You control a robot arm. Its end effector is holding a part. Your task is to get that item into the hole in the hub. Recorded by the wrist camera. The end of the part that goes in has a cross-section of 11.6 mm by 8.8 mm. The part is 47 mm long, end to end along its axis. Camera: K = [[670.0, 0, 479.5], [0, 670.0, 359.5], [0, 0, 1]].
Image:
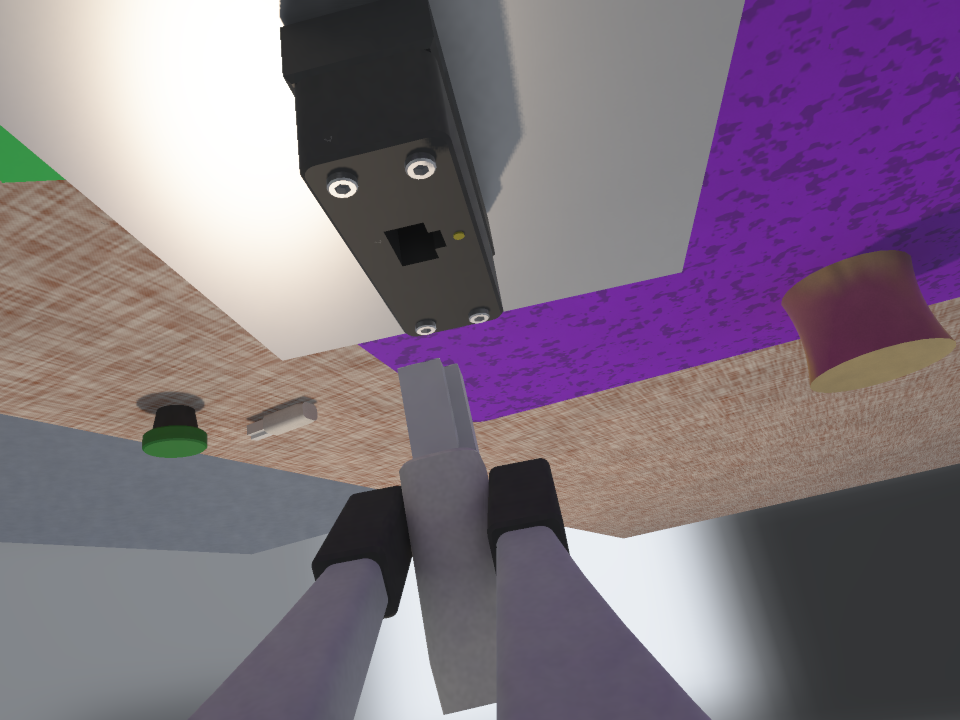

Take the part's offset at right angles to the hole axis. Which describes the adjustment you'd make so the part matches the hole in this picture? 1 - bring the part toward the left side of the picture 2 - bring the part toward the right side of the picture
2
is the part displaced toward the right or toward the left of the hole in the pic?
toward the left
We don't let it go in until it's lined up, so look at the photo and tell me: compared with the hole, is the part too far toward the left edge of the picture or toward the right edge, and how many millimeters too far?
Toward the left edge, 0.8 mm
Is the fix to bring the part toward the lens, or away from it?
Away from the lens, 4.1 mm.
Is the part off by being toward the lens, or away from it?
Toward the lens, 4.1 mm.
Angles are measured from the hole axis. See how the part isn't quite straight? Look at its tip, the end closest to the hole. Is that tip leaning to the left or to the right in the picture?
Left
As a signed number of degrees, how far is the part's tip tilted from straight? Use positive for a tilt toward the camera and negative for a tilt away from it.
-4°
